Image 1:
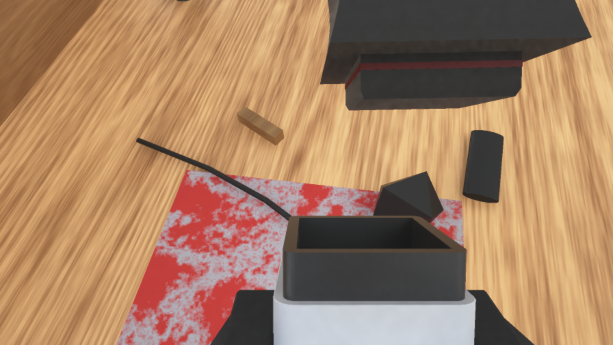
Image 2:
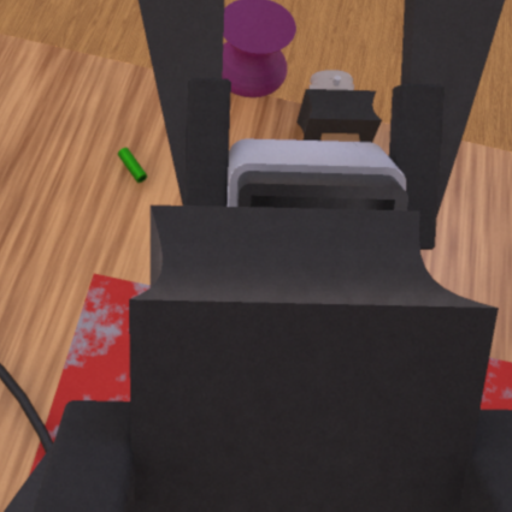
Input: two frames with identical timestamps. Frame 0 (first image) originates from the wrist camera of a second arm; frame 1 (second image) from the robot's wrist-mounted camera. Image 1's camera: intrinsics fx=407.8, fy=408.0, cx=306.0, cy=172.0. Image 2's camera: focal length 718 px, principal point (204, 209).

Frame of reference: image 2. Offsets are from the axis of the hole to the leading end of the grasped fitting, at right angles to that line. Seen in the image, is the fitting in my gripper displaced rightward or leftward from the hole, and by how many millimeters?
Leftward, 9 mm
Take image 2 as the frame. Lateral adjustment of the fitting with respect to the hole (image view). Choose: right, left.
Right
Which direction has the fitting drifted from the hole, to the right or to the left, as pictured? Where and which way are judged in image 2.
It has drifted to the left.
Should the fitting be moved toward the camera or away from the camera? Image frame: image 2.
away from the camera
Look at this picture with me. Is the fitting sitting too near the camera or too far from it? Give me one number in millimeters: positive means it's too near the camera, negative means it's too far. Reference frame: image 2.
+3 mm
